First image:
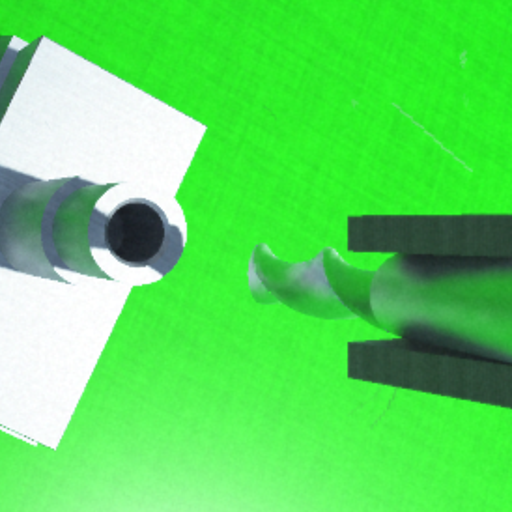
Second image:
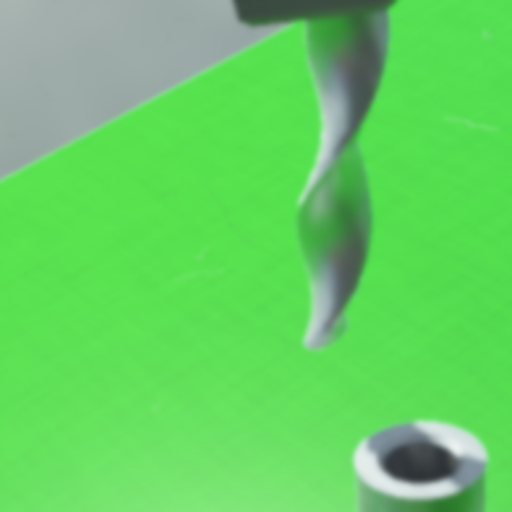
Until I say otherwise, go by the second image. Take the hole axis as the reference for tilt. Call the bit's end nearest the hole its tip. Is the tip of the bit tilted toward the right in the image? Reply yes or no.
no
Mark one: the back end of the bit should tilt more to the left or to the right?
left
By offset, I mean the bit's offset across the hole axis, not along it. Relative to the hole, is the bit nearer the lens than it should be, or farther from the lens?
Farther
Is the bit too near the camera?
No
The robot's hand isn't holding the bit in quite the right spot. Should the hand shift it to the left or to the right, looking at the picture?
It should shift it to the right.
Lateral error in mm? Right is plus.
-10.6 mm
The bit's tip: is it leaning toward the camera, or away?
away
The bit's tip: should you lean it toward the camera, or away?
toward
